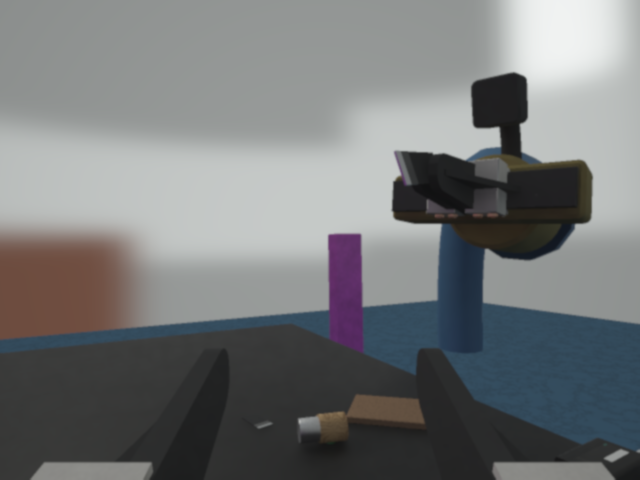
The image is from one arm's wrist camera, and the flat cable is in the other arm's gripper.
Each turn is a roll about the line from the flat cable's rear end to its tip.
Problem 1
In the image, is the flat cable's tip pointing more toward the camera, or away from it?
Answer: Toward
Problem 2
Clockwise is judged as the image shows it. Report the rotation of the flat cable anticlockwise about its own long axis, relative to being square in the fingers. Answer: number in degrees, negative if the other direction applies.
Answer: 18
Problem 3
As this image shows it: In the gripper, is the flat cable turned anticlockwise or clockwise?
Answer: Anticlockwise
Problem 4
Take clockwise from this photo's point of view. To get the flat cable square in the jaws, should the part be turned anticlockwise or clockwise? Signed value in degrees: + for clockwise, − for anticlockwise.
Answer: 18
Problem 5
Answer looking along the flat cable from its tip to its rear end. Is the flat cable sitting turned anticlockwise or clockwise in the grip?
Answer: Anticlockwise
